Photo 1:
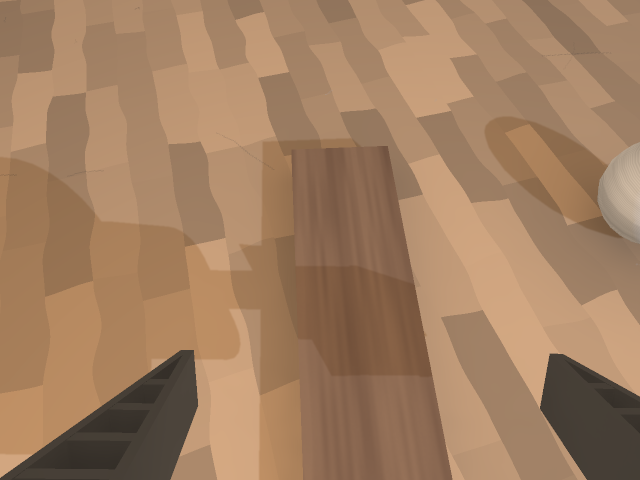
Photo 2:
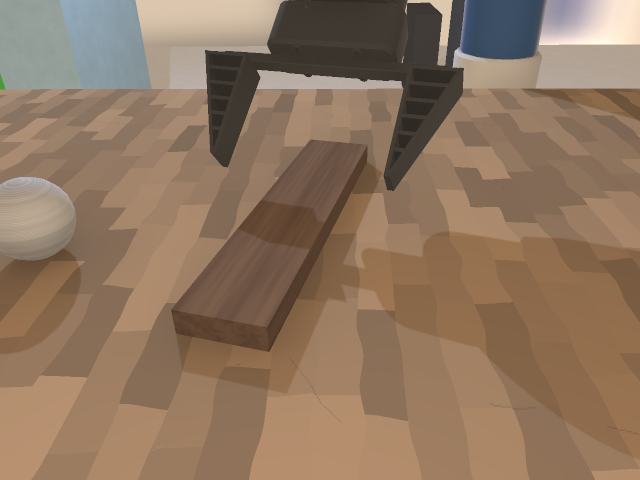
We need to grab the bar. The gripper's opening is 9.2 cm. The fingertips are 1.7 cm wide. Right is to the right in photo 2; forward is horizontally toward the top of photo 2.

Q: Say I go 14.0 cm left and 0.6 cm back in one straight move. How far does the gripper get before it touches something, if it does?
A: All the way
